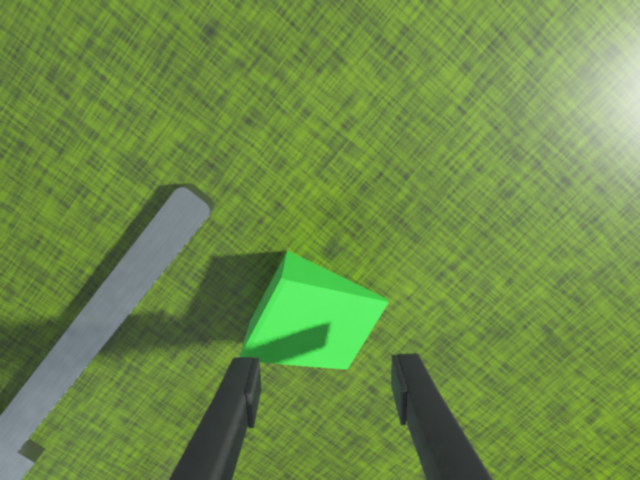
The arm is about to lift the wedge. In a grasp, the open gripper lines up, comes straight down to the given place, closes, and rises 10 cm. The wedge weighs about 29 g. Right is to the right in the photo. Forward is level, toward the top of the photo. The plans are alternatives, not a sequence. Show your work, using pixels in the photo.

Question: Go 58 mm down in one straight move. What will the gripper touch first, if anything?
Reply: Path of the gripper's tip: (325, 371) to (324, 301)
Height above the table: 45 mm to -14 mm
After 15 mm, a finger hits the wedge at (255, 337).
Answer: The wedge

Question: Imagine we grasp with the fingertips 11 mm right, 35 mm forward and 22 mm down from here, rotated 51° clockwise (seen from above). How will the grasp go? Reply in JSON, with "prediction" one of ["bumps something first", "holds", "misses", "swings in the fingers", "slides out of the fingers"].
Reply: Open fingertips: (314, 210) and (392, 298)
Their height above the table: 23 mm
Way in: clear.
Between the pads: nothing. They close 12 mm to the side of it.
Answer: {"prediction": "misses"}
